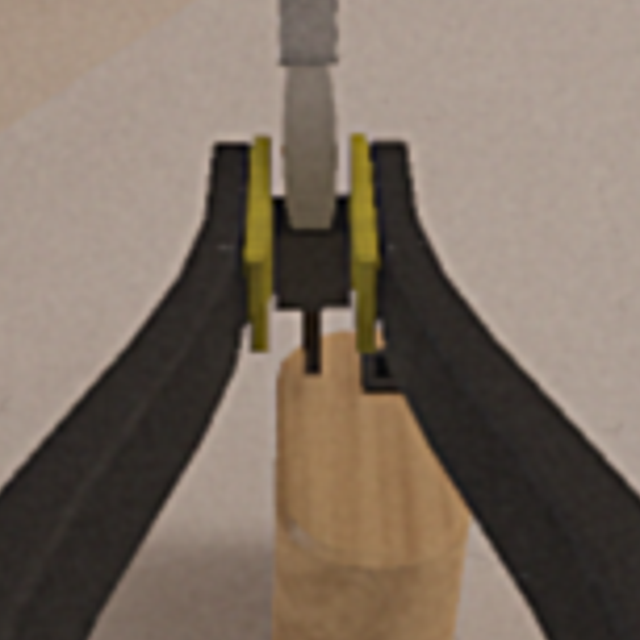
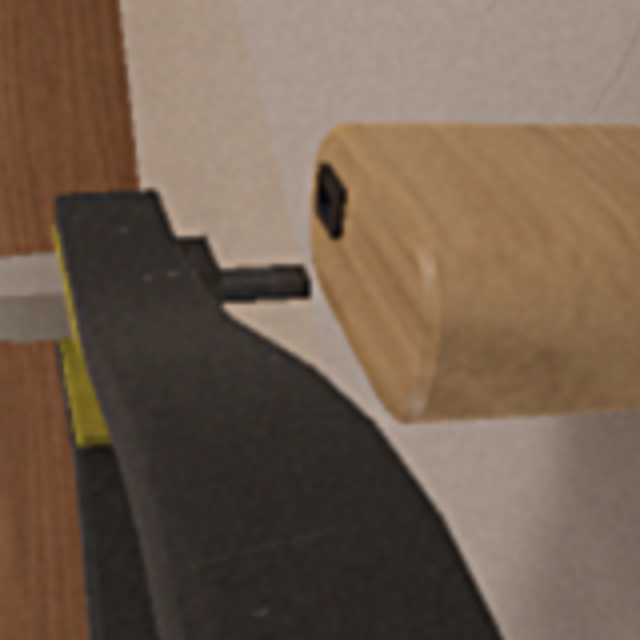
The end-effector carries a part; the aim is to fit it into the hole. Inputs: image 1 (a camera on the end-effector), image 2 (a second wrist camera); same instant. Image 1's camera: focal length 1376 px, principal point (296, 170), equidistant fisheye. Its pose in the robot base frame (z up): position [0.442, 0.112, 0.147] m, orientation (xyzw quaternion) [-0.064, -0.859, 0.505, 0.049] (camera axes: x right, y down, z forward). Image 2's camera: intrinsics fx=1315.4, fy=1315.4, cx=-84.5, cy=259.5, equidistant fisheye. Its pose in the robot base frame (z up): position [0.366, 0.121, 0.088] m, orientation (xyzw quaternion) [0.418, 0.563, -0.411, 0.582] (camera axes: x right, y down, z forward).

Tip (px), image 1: (312, 365)
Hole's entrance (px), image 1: (386, 366)
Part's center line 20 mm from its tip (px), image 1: (310, 229)
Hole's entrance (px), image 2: (324, 201)
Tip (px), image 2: (307, 281)
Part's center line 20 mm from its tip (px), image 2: (142, 291)
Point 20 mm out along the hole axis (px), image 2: (158, 204)
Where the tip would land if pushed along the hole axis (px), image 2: (321, 280)
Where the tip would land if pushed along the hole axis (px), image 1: (312, 376)

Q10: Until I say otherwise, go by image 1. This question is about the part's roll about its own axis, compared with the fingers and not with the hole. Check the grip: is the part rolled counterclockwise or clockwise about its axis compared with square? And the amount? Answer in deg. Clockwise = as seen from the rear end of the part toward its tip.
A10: Can't tell exactly from this view: probably between 8.0 degrees clockwise and 37.0 degrees counterclockwise. A closer look or another angle would help.

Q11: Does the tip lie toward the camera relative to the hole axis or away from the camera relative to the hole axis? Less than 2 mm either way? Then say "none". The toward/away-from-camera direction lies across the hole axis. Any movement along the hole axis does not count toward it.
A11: Toward

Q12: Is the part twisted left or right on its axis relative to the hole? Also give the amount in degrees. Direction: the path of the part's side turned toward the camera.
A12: Can't tell exactly from this view: somewhere between 38.0 degrees left and 7.0 degrees right. A closer look or another angle would help.

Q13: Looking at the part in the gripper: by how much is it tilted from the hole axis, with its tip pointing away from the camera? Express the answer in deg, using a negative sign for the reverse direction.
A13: 0.3

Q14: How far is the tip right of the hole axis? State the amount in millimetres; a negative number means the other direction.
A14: -9.2

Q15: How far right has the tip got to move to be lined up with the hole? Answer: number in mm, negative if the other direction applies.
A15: 9.2
